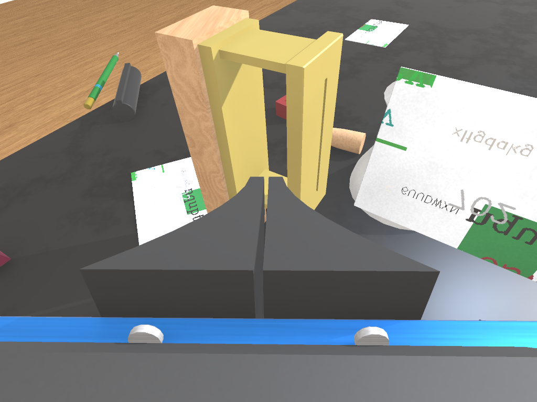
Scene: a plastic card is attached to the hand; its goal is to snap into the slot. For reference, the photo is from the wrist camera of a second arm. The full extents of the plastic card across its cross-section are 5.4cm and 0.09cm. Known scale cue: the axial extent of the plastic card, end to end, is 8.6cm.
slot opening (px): [320, 144]
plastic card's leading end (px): [374, 145]
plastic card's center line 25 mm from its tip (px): [446, 169]
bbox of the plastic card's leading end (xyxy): [354, 71, 399, 202]
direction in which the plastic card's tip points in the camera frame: [-0.84, -0.39, 0.37]
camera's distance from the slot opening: 13.3 cm
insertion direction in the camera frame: [-0.84, -0.36, 0.40]
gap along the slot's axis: 21 mm
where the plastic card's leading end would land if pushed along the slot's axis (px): [321, 129]

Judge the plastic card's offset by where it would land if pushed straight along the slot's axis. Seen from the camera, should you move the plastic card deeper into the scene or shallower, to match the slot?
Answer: Deeper

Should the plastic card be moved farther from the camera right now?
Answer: Yes

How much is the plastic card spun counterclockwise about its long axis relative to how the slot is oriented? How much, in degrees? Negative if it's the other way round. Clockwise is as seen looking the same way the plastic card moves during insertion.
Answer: -14.3

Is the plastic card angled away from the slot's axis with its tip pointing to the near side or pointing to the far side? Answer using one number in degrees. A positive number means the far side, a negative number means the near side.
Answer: -1.1

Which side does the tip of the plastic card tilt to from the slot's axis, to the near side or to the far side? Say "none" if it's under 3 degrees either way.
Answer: none

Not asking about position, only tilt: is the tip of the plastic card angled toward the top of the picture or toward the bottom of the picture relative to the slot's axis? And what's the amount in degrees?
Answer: 2.0 degrees up

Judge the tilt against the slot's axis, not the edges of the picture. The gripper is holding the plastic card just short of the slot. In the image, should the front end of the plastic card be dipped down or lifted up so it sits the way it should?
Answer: down

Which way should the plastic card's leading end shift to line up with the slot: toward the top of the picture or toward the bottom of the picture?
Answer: down

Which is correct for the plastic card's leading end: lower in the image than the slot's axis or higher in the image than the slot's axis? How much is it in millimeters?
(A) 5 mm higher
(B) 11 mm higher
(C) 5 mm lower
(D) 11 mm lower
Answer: A
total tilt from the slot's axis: 2.2 degrees
